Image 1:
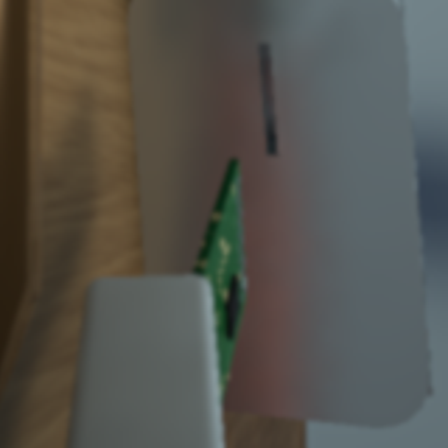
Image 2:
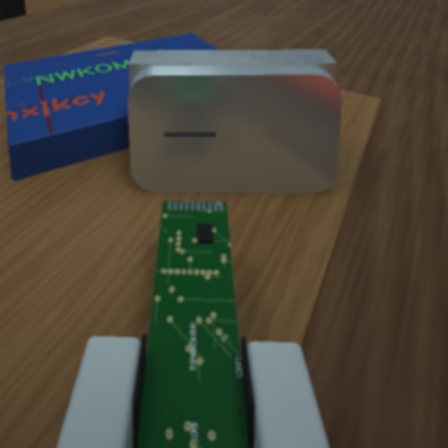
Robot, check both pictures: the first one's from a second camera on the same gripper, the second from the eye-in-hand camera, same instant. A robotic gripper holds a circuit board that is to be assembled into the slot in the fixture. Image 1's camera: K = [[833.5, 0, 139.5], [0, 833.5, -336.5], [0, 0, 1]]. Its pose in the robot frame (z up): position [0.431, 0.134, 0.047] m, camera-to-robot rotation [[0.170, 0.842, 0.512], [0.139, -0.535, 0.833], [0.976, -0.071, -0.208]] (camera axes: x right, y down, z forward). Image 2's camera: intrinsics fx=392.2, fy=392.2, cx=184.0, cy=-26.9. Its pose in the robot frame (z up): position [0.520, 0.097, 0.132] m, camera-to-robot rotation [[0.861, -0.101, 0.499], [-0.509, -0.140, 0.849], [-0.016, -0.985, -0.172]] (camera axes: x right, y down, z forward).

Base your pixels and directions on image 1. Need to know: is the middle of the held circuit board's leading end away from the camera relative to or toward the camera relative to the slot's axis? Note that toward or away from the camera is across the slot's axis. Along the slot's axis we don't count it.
away

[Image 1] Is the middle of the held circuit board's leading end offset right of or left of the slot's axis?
left

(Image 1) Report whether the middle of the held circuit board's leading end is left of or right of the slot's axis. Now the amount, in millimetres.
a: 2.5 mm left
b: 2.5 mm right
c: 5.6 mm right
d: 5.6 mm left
a

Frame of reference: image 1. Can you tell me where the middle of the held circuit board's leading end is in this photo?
(238, 226)

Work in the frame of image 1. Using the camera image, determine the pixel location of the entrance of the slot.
(268, 99)

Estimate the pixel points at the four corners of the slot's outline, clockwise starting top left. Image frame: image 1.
(258, 43), (269, 43), (278, 156), (266, 155)

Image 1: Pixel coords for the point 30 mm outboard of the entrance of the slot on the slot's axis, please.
(258, 188)

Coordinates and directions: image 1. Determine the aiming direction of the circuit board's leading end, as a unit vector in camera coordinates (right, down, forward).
[0.29, -0.01, 0.96]

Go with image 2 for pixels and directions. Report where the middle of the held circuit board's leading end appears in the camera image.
(194, 202)

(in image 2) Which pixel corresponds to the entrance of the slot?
(189, 134)

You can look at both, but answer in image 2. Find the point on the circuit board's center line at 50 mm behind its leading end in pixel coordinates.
(193, 379)

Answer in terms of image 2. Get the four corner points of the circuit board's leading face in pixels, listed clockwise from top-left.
(162, 200), (226, 201), (226, 205), (162, 203)

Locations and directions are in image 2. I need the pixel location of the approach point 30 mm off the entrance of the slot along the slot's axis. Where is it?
(188, 181)

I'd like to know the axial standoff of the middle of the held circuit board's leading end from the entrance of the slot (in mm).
37.1 mm

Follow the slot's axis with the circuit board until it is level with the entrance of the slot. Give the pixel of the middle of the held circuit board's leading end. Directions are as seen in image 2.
(194, 140)

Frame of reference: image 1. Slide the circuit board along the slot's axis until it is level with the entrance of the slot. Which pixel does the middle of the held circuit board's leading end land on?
(254, 109)

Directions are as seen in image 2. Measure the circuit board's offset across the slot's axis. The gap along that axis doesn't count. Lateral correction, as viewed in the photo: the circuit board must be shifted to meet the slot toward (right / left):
Left

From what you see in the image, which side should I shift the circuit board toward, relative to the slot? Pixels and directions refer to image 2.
The left
